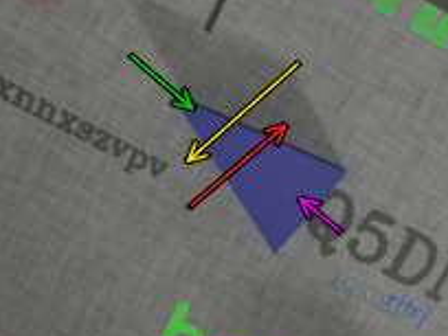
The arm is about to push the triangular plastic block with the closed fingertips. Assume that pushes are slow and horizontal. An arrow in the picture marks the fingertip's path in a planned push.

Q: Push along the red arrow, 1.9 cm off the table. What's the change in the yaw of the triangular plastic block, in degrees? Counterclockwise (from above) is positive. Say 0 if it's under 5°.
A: -58
